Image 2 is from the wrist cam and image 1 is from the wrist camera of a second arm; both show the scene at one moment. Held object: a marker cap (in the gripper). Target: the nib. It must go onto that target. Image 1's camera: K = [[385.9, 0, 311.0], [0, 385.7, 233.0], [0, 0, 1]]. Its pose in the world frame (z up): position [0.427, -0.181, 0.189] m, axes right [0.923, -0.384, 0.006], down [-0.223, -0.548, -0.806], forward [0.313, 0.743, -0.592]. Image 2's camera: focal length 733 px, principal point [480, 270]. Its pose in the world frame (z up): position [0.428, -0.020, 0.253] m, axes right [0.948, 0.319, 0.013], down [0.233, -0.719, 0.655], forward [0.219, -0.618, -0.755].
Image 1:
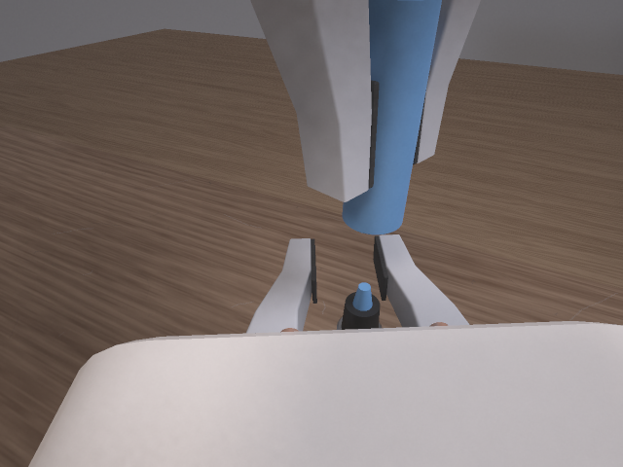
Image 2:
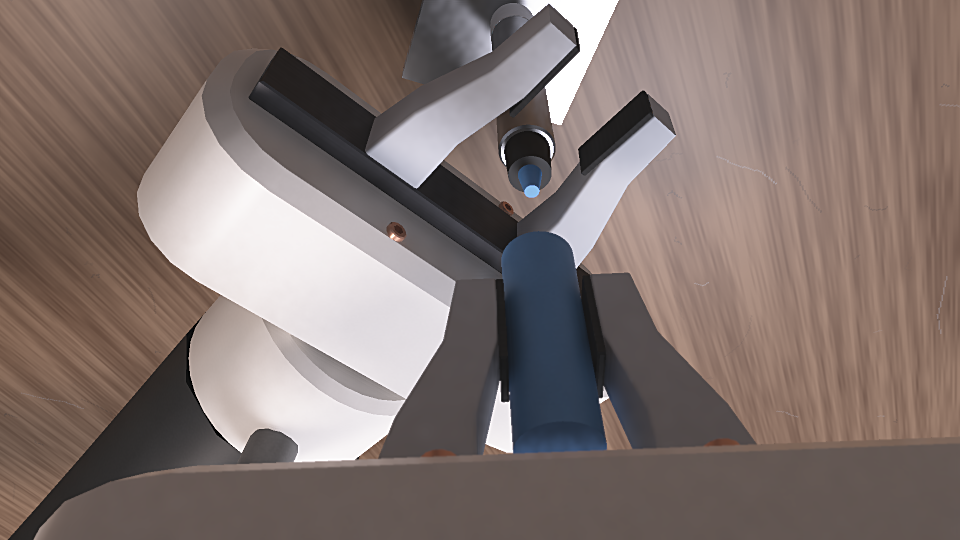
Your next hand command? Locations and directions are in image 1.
It's lined up and straight, so guide it straight on.
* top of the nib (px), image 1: [364, 286]
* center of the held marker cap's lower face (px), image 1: [372, 217]
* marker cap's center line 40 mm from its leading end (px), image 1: [392, 47]
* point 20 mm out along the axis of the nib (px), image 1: [371, 232]
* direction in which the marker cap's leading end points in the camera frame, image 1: [-0.01, 0.81, 0.59]
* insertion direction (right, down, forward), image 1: [-0.01, 0.81, 0.59]
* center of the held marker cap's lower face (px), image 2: [537, 258]
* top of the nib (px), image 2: [531, 191]
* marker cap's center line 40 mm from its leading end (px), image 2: [554, 408]
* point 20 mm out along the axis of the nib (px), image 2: [537, 244]
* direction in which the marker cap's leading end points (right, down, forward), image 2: [-0.02, -0.65, 0.76]
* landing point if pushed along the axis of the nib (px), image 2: [529, 192]
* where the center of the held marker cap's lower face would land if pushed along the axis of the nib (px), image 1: [363, 287]
